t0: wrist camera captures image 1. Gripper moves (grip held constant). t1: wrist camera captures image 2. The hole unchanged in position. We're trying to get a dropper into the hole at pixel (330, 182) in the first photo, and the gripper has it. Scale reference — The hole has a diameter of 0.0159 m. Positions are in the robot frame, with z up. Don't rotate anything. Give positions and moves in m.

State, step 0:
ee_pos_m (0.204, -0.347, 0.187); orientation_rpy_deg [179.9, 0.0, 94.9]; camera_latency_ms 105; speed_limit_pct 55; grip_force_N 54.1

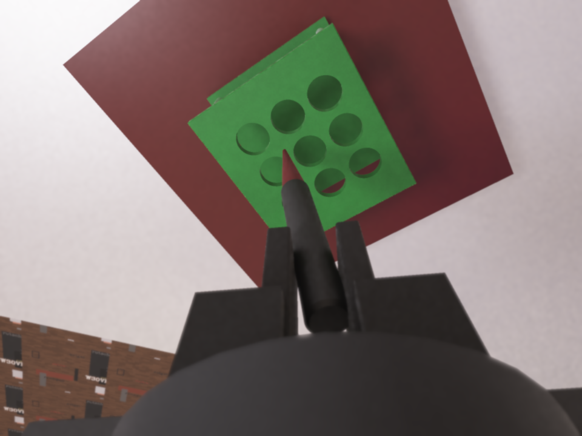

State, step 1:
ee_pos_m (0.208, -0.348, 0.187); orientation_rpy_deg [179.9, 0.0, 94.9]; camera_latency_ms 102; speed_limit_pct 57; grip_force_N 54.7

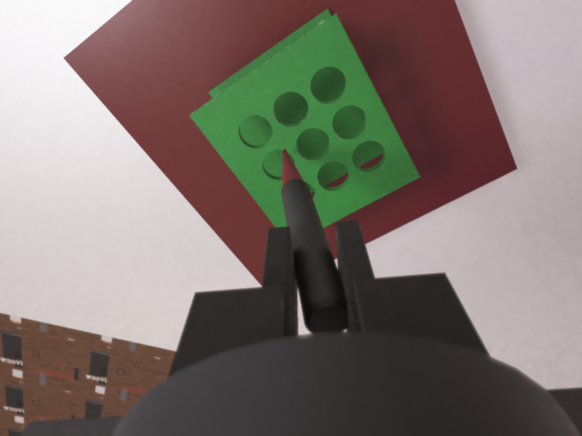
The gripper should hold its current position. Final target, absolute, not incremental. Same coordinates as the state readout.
(0.208, -0.348, 0.187)
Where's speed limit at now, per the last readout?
57%
